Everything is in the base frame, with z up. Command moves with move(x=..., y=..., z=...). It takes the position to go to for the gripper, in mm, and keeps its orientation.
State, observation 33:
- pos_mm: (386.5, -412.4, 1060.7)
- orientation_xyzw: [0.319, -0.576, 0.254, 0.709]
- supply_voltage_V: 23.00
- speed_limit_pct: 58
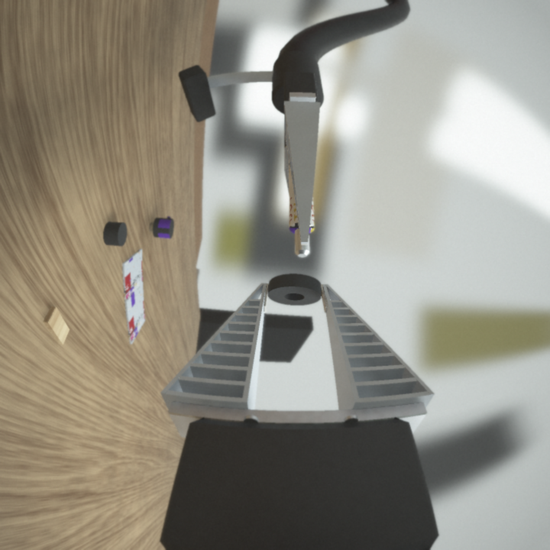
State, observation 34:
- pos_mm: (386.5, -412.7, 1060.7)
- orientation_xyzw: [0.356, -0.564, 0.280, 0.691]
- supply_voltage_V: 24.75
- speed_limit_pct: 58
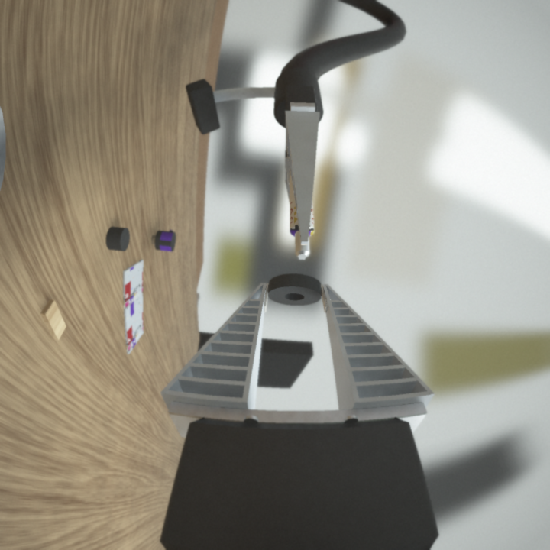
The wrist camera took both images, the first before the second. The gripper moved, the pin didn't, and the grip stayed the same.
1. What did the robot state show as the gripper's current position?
(386.5, -412.7, 1060.7)
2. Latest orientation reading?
[0.356, -0.564, 0.280, 0.691]
